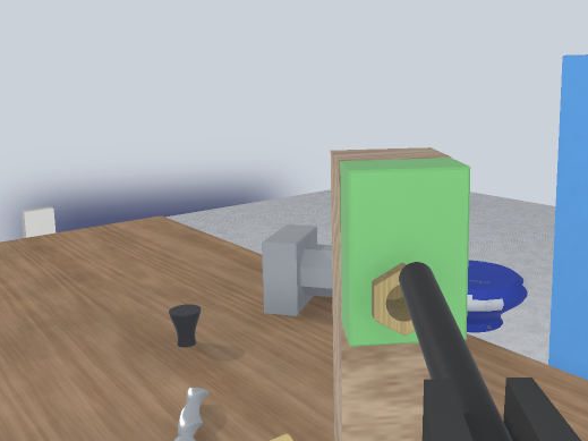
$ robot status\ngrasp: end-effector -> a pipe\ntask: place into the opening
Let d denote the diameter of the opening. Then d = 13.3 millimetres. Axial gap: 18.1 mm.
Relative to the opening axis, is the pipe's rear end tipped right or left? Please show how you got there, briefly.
Leading end at [416, 278]
50 mm back along its center line: [450, 364]
If it were straight, that would be at [469, 349]
The difference has a component of 17.9 px left
At about 4.35 px/mm, that's 17.9 / 4.35 = 4.1 mm
Its rear end leans asin(4.1 / 50) = 5° that way, so its leading end points right
Answer: Left
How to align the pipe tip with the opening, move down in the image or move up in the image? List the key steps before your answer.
Leading end at [416, 278], opening at [405, 302]
Gap along the axis ≈ 18.1 mm
Pushed straight in, it lands at [402, 260]
Its miss has a component of 41.9 px up in the image
Scale that way ≈ 2.91 px/mm
Offset = 41.9 / 2.91 = 14.4 mm
Answer: Down
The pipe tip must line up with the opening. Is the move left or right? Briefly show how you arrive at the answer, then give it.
Leading end at [416, 278], opening at [405, 302]
Gap along the axis ≈ 18.1 mm
Pushed straight in, it lands at [402, 260]
Its miss has a component of 3.7 px left
Scale that way ≈ 2.98 px/mm
Offset = 3.7 / 2.98 = 1.2 mm
Answer: Right
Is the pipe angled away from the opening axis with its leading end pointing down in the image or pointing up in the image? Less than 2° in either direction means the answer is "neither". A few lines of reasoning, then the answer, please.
Leading end at [416, 278]
50 mm back along its center line: [450, 364]
If it were straight, that would be at [469, 349]
The difference has a component of 15.2 px down in the image
At about 4.2 px/mm, that's 15.2 / 4.2 = 3.6 mm
Its rear end leans asin(3.6 / 50) = 4° that way, so its leading end points up in the image
Answer: Up
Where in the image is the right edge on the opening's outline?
[425, 301]
